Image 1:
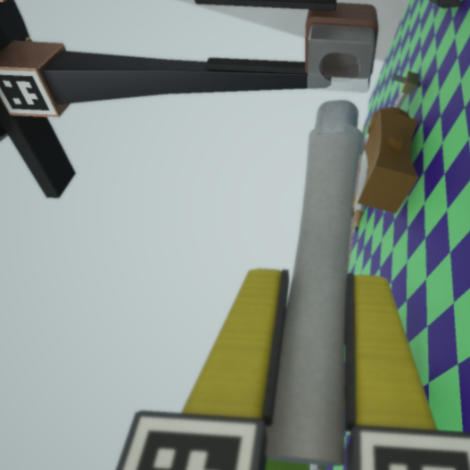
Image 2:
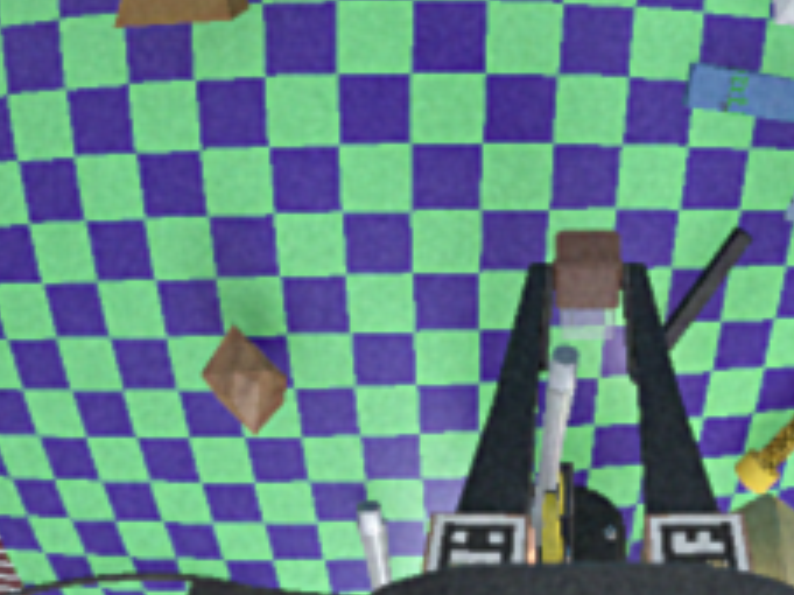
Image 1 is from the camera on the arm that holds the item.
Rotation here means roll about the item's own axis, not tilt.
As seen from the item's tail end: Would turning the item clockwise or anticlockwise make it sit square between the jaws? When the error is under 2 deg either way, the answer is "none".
clockwise
